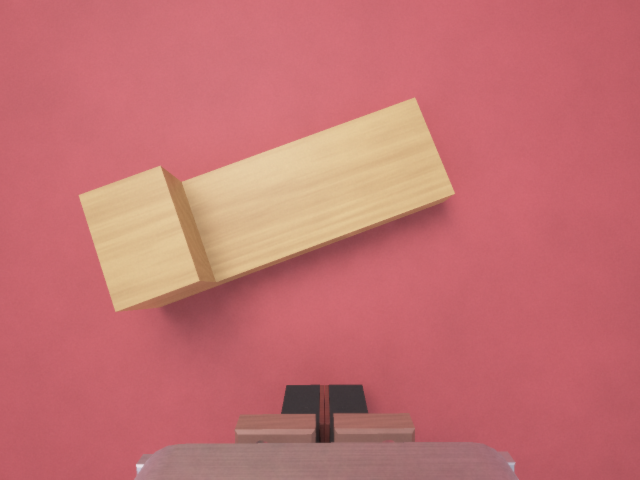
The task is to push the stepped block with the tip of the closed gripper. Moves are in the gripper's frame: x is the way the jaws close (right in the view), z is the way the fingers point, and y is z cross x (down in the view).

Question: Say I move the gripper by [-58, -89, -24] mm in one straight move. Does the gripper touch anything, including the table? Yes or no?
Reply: Yes

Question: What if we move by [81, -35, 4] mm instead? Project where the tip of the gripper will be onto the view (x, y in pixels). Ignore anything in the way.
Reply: [538, 306]
